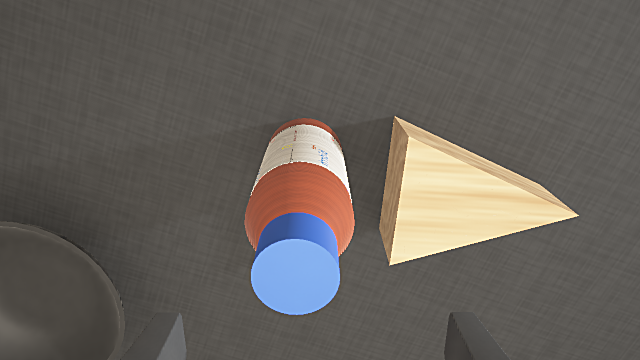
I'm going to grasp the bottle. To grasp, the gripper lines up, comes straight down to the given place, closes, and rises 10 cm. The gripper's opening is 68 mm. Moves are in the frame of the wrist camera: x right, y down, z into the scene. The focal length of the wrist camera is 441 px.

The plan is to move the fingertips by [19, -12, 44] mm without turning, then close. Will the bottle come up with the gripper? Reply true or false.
false

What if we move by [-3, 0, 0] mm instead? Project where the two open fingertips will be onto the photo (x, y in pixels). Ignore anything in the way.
[173, 334] and [436, 334]

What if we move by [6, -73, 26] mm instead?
[227, 75] and [441, 75]
